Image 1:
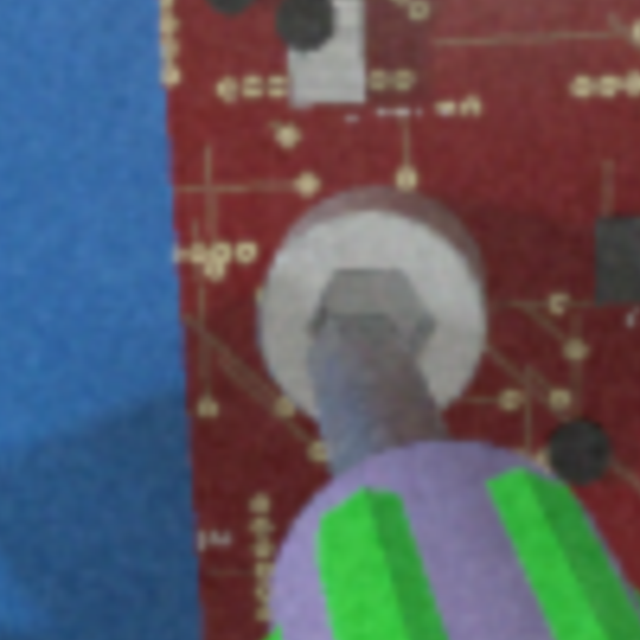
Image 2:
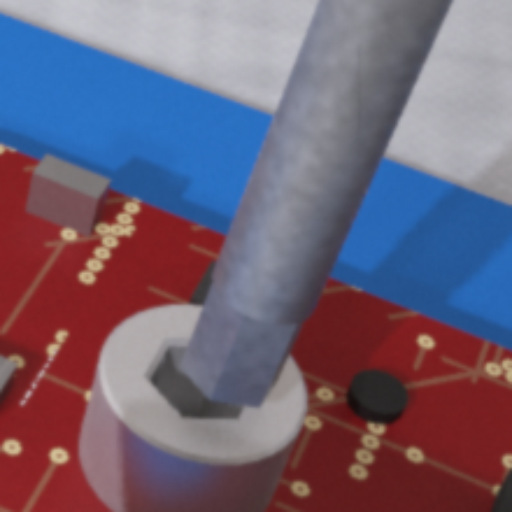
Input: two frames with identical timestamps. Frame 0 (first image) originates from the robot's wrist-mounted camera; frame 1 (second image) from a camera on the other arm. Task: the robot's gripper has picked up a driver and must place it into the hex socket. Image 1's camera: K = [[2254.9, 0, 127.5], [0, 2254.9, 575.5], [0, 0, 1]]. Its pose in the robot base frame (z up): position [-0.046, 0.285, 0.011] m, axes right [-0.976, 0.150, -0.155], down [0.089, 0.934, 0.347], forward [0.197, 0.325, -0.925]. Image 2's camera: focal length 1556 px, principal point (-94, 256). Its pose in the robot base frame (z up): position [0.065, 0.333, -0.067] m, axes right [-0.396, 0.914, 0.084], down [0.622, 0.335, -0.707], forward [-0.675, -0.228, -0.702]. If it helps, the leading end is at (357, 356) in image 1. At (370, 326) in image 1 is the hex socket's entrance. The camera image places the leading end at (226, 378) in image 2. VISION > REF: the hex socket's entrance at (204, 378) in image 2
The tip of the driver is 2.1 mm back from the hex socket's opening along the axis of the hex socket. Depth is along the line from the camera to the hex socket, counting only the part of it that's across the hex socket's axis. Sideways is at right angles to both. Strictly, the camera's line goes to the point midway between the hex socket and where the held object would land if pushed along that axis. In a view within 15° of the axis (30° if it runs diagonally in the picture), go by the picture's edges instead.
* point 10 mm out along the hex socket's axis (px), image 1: (363, 357)
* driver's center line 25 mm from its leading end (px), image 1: (390, 456)
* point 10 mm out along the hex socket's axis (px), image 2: (230, 299)
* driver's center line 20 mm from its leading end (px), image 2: (304, 192)
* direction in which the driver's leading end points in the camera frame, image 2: [-0.18, 0.78, 0.60]
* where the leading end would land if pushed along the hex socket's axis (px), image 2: (221, 394)
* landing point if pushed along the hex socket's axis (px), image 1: (358, 350)

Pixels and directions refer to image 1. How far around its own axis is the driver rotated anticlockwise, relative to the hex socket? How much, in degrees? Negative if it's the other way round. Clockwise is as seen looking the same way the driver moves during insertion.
-4.4

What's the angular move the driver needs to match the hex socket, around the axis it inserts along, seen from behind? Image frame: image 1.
4.4 degrees counterclockwise

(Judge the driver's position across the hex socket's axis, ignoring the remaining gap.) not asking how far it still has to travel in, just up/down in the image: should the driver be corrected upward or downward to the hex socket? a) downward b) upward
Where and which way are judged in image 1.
b

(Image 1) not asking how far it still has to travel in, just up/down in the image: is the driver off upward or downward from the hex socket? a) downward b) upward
a

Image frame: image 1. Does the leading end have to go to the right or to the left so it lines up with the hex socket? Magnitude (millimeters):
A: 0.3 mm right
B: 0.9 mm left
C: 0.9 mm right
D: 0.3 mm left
C

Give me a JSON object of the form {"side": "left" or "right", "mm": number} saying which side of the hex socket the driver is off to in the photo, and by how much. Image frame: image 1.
{"side": "left", "mm": 0.9}

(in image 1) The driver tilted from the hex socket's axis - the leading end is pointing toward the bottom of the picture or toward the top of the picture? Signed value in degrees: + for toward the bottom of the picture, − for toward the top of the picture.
-1.1

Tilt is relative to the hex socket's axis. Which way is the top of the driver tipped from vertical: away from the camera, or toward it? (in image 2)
away

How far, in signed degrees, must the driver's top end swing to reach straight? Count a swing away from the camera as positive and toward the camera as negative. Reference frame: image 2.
-8.6°
